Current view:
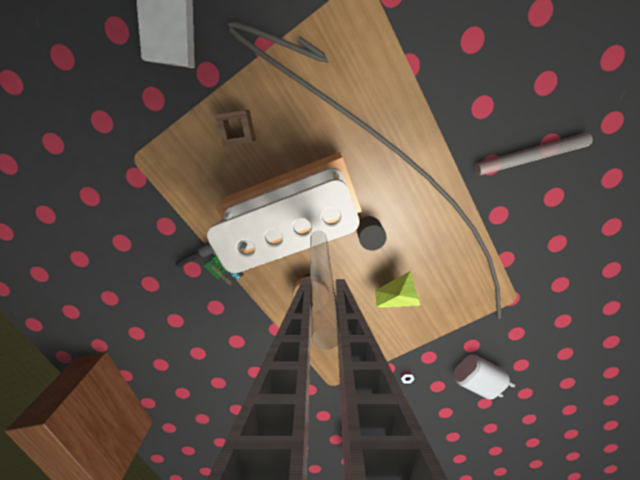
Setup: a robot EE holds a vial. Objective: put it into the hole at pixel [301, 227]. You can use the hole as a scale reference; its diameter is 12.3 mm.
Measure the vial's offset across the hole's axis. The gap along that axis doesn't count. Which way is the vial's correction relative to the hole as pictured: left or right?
Left
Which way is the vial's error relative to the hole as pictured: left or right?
Right
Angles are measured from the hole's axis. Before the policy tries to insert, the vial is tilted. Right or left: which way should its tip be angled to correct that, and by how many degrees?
Right, 2 degrees
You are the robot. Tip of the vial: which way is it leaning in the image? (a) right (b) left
b
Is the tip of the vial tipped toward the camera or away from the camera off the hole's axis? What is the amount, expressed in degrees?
Toward, 1°
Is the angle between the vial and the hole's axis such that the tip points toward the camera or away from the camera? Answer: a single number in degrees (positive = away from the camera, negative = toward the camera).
-1
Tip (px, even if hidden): (318, 237)
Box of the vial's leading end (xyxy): [310, 230, 326, 244]
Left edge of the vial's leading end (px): (310, 237)
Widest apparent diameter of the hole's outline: 18 px
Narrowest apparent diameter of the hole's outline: 17 px
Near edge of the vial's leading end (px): (319, 230)
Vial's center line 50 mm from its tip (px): (321, 281)
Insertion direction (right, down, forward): [0.00, -0.40, 0.92]
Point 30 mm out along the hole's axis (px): (299, 246)
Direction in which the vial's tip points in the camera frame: [-0.04, -0.42, 0.91]
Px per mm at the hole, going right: 1.5
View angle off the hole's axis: 21°
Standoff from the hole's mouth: 16 mm
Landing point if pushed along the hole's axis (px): (318, 228)
